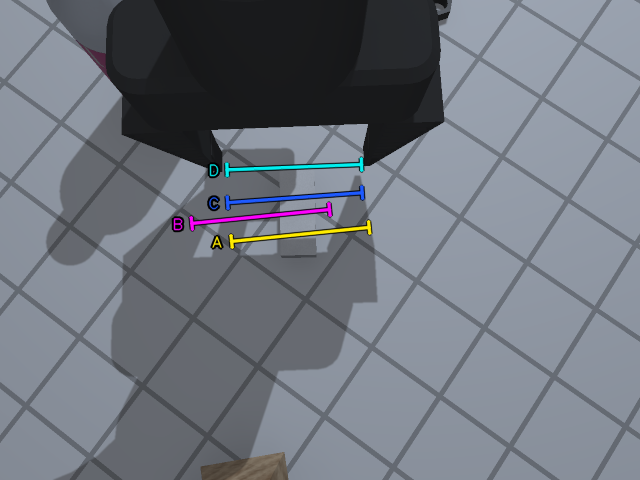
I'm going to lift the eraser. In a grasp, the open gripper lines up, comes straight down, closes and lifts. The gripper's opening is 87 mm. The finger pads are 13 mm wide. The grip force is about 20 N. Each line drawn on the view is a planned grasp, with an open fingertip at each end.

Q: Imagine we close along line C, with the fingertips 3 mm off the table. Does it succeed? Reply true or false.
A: true
